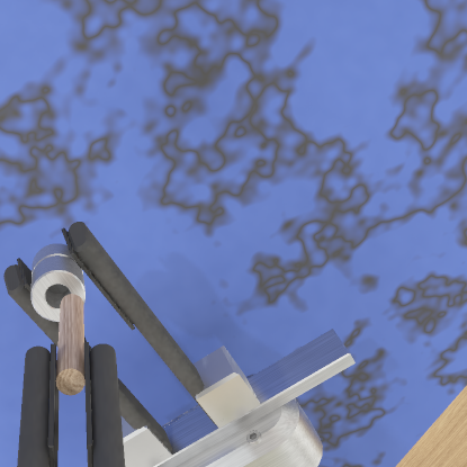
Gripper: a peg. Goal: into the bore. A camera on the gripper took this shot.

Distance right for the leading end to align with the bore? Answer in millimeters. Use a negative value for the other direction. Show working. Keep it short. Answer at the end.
Leading end at (72,305), bore at (58,296)
Gap along the axis ≈ 7.0 mm
Pushed straight in, it lands at (71,294)
Its miss has a component of 13.2 px right
Scale that way ≈ 3.95 px/mm
Offset = 13.2 / 3.95 = 3.3 mm
Answer: -3.3
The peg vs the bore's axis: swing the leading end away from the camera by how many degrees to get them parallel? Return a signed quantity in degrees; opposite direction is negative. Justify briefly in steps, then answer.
Leading end at (72,305)
30 mm back along its center line: (71,349)
If it were straight, that would be at (75,355)
The difference has a component of 6.4 px toward the camera
At about 4.23 px/mm, that's 6.4 / 4.23 = 1.5 mm
Its tail end leans asin(1.5 / 30) = 3° that way, so its leading end points away from the camera
Answer: -3
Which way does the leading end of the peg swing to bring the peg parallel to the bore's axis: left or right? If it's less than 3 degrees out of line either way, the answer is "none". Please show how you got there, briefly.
Leading end at (72,305)
30 mm back along its center line: (71,349)
If it were straight, that would be at (75,355)
The difference has a component of 4.4 px left
At about 4.65 px/mm, that's 4.4 / 4.65 = 0.9 mm
Its tail end leans asin(0.9 / 30) = 2° that way, so its leading end points right
Answer: none
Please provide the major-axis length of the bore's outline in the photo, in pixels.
26 px
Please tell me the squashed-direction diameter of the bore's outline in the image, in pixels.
24 px
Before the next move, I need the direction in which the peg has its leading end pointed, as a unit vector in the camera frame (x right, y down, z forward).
[0.01, -0.40, 0.92]
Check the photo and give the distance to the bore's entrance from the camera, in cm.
22.5 cm
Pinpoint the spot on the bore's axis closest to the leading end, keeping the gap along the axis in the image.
(58,306)
